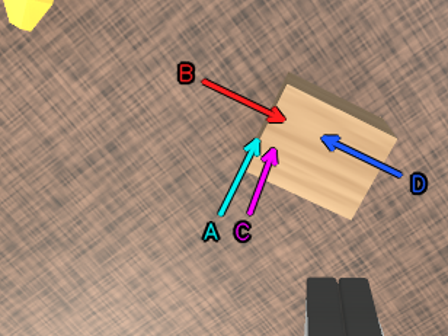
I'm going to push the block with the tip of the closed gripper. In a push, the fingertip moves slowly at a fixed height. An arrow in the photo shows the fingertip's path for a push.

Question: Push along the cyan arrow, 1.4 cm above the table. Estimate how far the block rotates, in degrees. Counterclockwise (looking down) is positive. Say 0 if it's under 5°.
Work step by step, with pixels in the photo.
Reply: The push goes from (220, 214) to (256, 141).
In the photo, it goes mostly up.
The center of mass is at (318, 142).
The push's line passes left of the center of mass.
Pushing up, left of the center of mass, turns it clockwise.
Answer: -23
